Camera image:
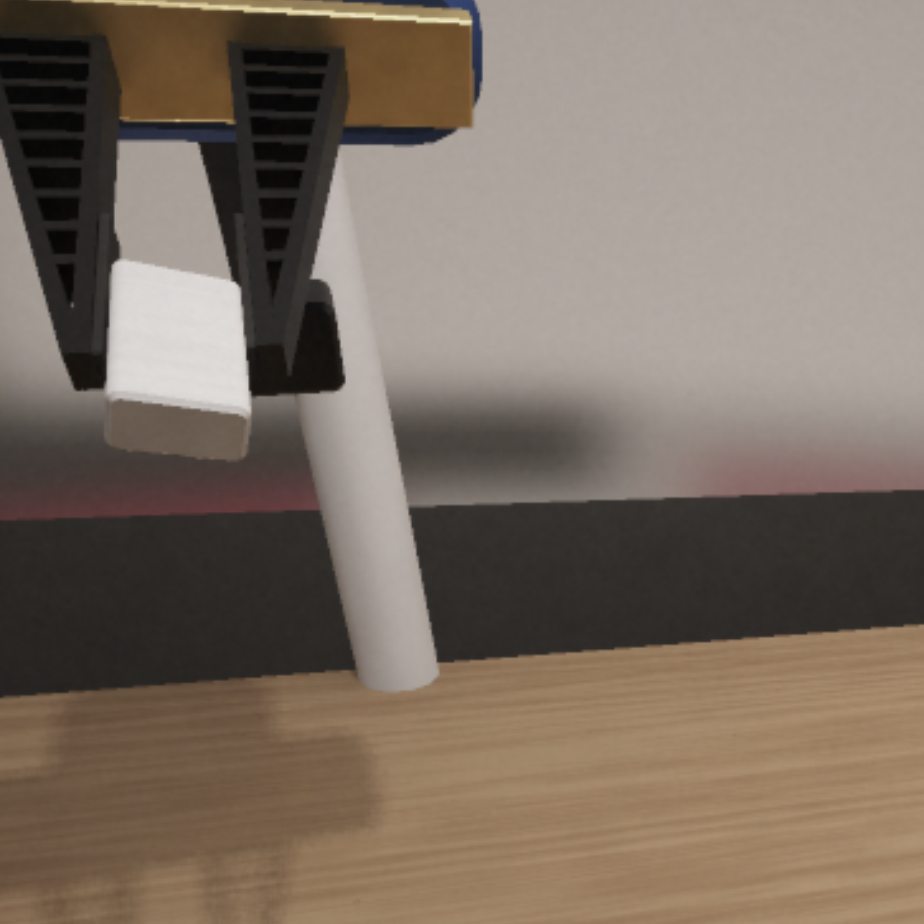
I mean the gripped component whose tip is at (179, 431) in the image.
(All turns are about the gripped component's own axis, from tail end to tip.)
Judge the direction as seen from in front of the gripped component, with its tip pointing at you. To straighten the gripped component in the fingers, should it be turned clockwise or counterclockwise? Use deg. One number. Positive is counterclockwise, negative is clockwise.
+16
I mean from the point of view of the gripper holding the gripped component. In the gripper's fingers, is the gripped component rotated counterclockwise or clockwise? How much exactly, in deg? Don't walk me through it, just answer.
16 deg counterclockwise
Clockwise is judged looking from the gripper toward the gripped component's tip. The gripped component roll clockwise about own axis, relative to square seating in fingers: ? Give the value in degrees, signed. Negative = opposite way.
-16
